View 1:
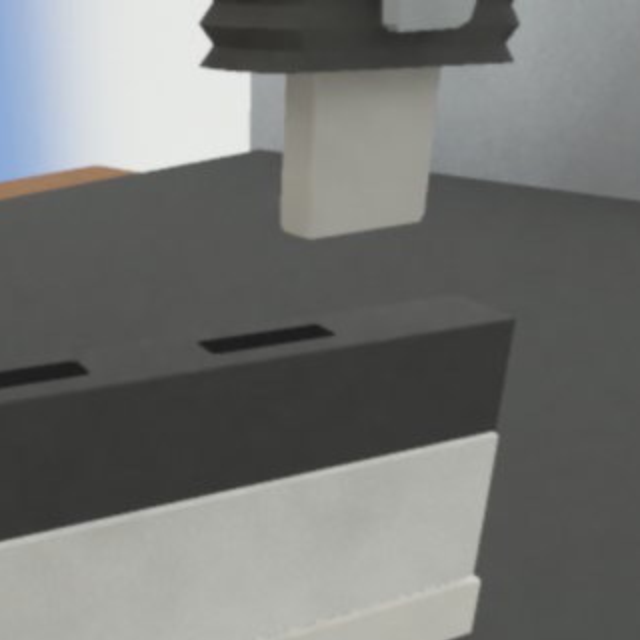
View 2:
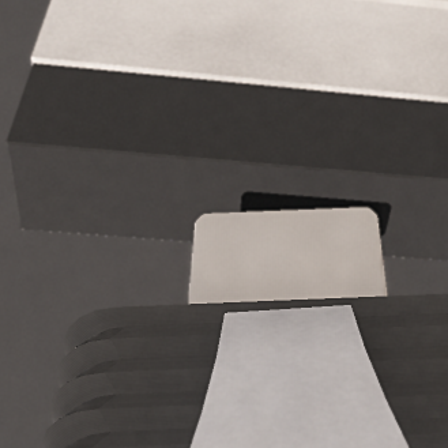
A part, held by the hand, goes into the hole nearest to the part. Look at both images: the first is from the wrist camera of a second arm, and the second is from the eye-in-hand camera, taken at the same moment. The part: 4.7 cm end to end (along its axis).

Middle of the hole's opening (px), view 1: (267, 338)
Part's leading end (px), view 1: (353, 225)
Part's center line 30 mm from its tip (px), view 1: (370, 16)
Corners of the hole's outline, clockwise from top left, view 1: (194, 341), (316, 323), (338, 335), (213, 355)
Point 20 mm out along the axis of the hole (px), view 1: (271, 228)
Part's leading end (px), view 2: (287, 229)
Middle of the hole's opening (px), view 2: (315, 214)
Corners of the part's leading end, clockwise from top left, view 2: (199, 213), (372, 207), (371, 244), (205, 251)
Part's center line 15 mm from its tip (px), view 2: (288, 301)
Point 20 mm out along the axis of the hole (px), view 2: (319, 292)
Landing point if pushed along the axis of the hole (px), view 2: (285, 138)
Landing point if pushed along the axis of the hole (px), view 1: (342, 358)

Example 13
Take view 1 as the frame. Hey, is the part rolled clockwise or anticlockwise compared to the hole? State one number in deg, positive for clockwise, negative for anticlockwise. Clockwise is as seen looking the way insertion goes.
-8.7

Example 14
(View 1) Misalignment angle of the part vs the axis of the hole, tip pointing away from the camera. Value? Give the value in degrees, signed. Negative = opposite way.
0.0

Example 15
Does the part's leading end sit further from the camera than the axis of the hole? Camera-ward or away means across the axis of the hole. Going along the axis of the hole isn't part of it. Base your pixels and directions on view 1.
No

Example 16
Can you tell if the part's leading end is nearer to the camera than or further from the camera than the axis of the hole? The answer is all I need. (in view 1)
Nearer

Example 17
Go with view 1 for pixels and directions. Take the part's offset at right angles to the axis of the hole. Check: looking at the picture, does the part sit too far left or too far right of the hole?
Too far right

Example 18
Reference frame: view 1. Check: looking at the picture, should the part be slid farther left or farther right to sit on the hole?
Farther left

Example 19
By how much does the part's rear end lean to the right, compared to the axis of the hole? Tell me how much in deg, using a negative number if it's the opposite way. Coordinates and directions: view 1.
0.0
